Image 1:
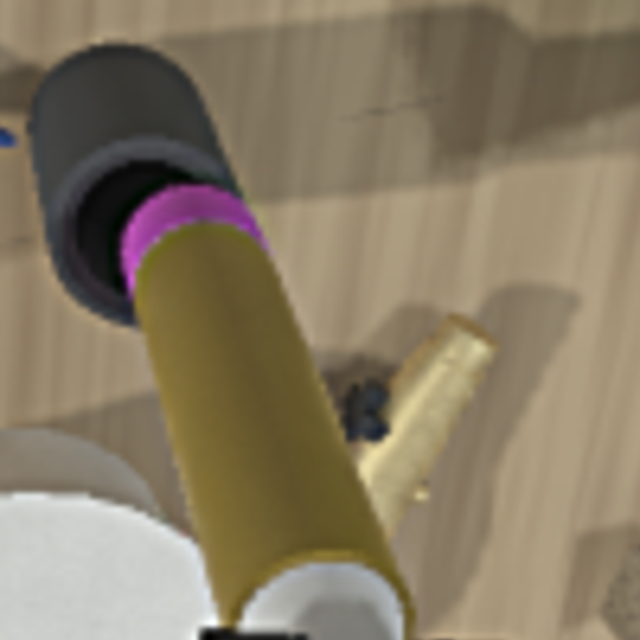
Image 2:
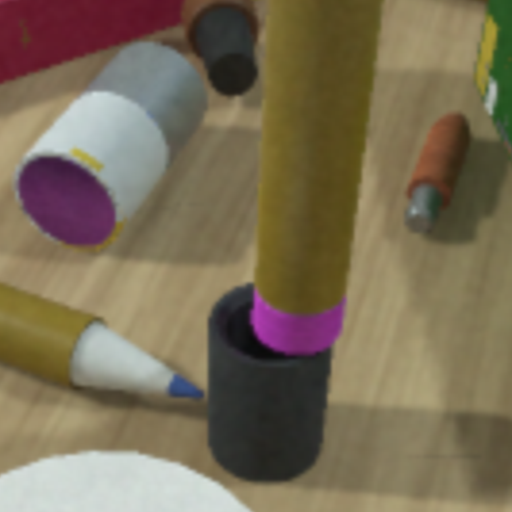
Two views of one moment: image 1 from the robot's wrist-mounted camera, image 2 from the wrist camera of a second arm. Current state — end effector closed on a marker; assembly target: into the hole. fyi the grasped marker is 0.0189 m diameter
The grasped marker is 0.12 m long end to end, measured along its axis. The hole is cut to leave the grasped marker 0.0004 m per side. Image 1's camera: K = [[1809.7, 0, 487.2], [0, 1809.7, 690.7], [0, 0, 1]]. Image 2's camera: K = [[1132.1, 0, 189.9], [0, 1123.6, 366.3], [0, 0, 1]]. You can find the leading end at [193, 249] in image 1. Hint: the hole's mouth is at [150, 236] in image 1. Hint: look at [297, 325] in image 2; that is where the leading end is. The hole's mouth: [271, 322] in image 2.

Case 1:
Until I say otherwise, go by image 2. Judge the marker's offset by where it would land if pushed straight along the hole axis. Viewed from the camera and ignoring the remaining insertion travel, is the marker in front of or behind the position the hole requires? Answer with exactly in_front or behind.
in_front
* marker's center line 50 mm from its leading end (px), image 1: [255, 434]
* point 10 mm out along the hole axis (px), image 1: [159, 267]
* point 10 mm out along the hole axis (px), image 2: [273, 287]
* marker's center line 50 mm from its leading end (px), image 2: [314, 127]
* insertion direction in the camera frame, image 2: [0.01, 0.70, 0.71]
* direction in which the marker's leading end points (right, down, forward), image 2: [0.01, 0.69, 0.73]
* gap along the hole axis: 1.4 mm
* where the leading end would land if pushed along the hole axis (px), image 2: [296, 330]
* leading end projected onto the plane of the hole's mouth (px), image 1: [191, 245]
